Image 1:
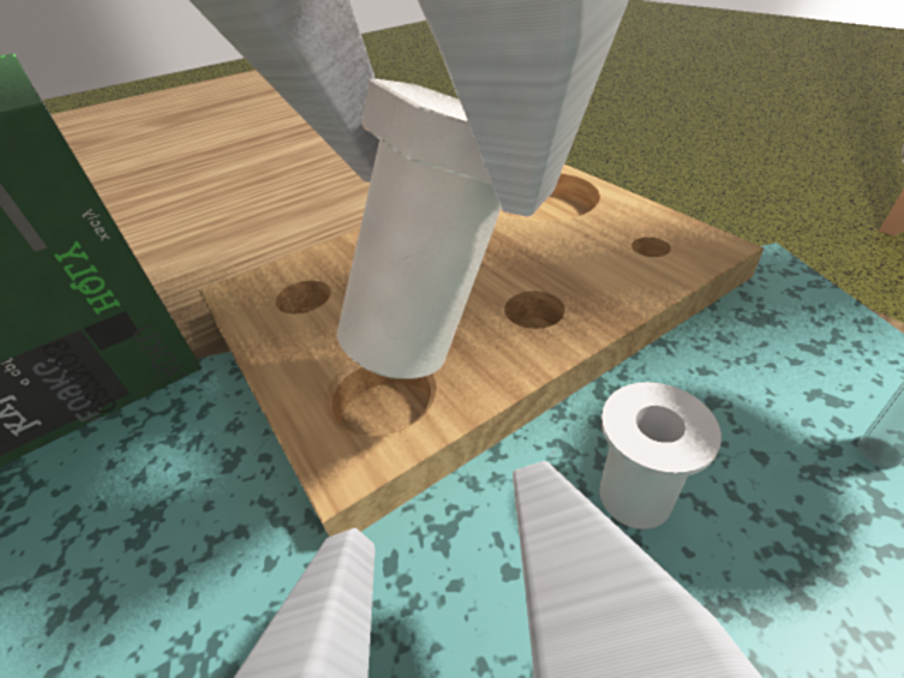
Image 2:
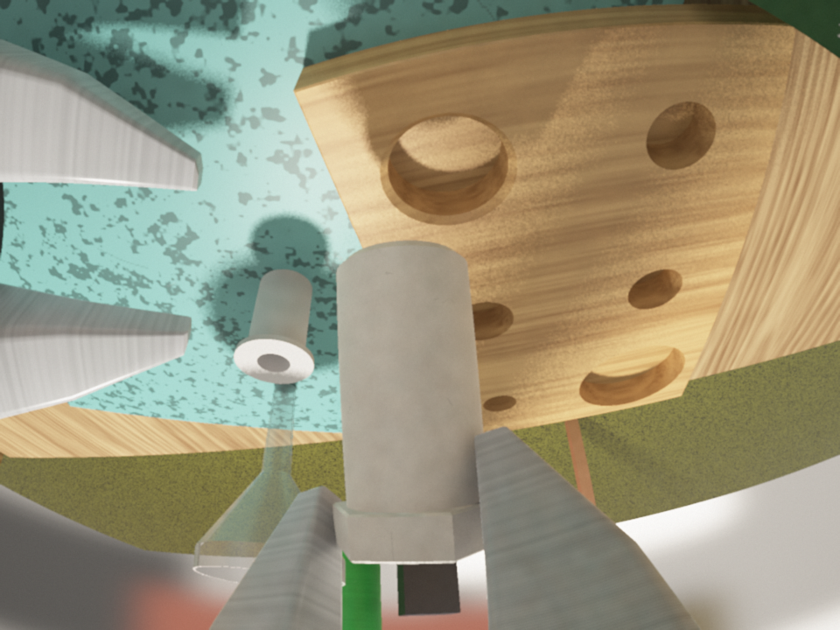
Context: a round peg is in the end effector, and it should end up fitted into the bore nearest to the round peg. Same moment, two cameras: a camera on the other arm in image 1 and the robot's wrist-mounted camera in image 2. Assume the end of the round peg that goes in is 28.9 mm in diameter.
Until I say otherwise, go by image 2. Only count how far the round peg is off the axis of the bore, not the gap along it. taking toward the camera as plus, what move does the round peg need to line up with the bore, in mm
+3 mm
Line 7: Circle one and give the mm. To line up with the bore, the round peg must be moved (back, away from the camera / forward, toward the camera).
Forward, toward the camera, 3 mm
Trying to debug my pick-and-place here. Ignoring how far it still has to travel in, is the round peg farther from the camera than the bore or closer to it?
Farther
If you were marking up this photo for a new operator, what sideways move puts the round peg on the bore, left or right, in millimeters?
Right, 13 mm
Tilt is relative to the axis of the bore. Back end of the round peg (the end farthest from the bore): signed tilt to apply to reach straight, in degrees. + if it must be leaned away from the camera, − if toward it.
-24.1°
